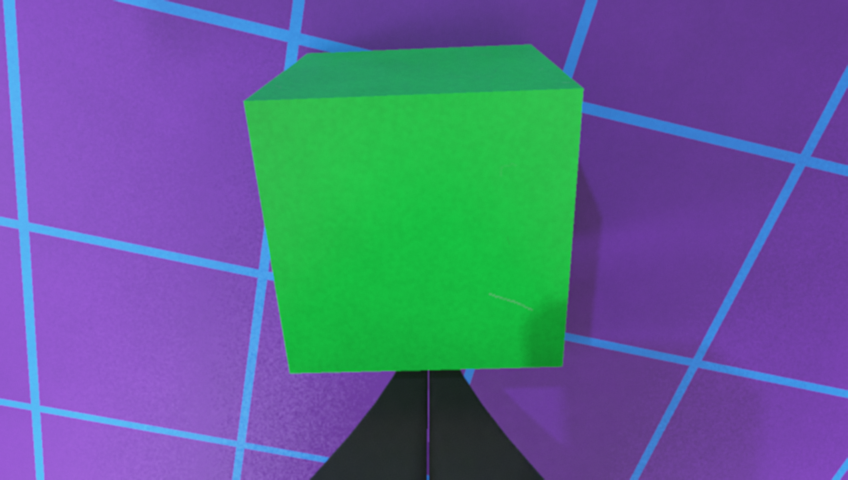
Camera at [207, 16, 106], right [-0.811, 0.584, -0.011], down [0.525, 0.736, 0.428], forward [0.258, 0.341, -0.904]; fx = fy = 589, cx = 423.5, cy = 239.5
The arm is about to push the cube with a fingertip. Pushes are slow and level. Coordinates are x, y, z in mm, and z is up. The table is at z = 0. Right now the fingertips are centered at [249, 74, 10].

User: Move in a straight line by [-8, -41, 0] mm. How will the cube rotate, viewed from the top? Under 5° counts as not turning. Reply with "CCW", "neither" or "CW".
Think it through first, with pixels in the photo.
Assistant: The push goes from [428, 359] to [327, 178].
In the photo, it goes mostly up.
The center of mass is at [421, 193]. Projected to the push's height, it's at [422, 174].
The push's line passes left of the center of mass.
Pushing up, left of the center of mass, turns it clockwise.
Answer: CW
